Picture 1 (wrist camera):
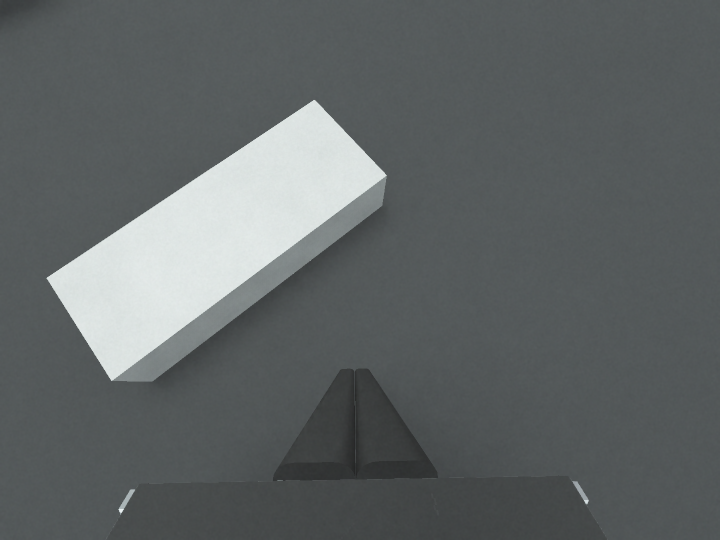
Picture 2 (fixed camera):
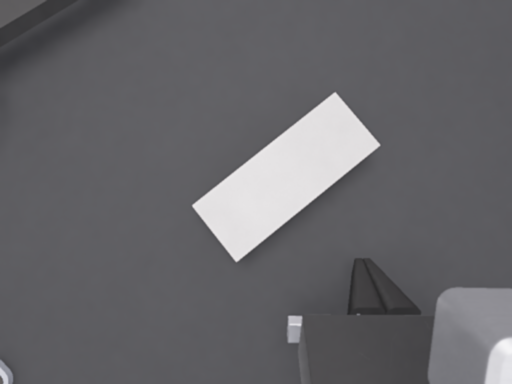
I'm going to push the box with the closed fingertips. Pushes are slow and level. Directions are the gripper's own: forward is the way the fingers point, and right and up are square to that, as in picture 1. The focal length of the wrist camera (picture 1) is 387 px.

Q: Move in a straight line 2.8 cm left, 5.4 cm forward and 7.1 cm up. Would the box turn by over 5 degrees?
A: Yes.
